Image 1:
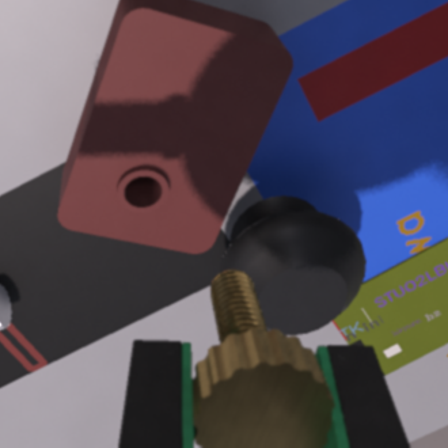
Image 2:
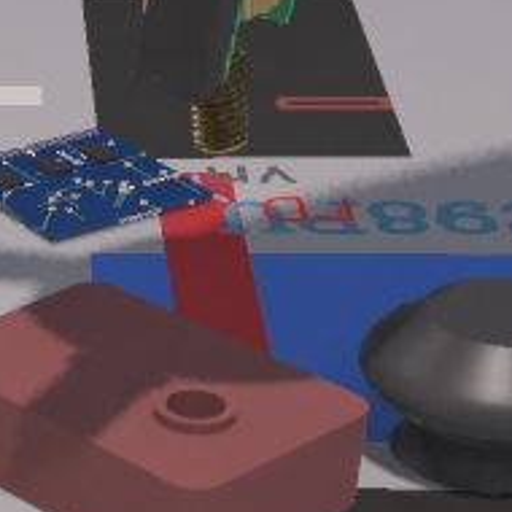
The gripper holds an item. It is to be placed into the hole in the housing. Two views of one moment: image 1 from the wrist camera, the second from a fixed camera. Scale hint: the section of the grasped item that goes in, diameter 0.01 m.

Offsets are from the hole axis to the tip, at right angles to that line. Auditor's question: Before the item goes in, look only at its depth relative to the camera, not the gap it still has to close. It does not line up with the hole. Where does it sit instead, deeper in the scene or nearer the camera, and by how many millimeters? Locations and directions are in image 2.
Deeper in the scene, 18 mm
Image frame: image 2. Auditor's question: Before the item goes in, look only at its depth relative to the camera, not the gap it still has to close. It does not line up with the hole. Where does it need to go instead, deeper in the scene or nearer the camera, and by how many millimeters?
Nearer the camera, 18 mm
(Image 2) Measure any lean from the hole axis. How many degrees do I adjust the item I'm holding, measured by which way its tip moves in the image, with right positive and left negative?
-9°
